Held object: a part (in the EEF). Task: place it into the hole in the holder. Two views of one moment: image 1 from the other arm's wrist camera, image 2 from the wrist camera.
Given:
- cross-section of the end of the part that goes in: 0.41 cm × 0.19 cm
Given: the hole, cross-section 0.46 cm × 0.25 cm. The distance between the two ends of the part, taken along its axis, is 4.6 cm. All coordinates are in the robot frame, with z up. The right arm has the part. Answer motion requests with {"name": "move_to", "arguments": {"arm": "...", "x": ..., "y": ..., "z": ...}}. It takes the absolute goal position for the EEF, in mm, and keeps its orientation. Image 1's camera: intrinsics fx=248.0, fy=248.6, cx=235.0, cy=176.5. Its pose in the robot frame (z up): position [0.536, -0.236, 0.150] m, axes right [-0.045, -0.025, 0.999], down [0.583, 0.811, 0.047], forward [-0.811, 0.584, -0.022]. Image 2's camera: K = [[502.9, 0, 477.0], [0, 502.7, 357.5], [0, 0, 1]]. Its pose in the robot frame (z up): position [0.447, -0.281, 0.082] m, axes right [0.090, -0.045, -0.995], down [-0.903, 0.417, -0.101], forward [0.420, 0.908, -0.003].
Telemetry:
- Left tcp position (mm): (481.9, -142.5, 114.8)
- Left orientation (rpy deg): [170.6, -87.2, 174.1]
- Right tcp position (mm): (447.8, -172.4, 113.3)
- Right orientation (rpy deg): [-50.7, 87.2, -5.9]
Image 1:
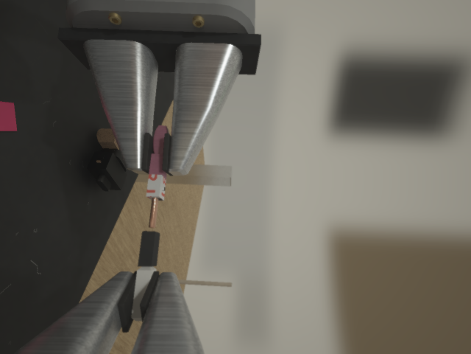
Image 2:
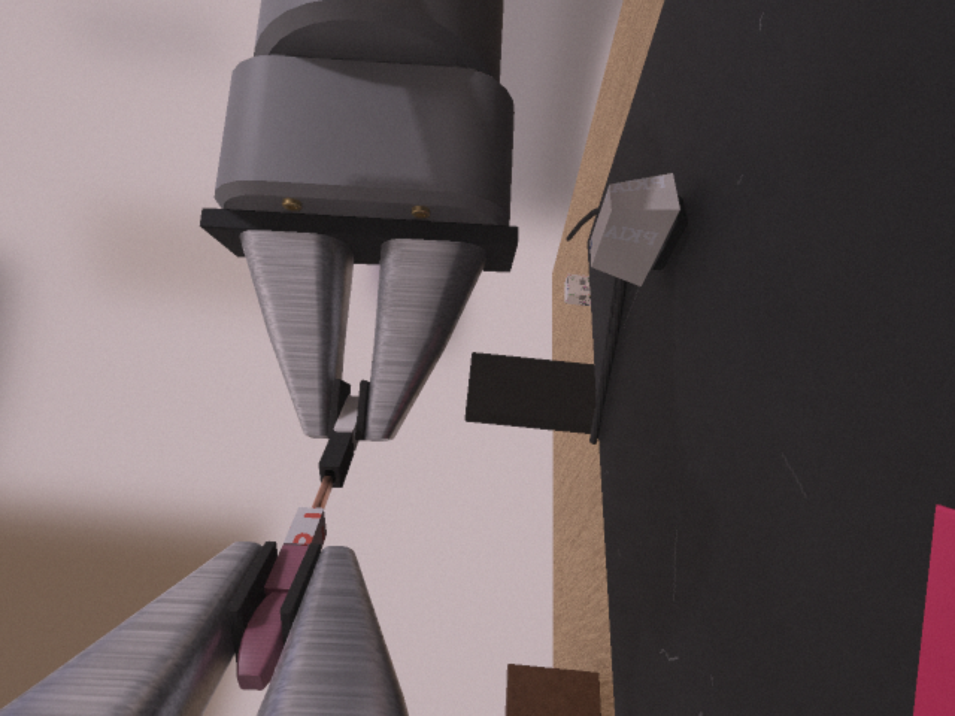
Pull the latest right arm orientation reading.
[-50.7, 87.2, -5.9]
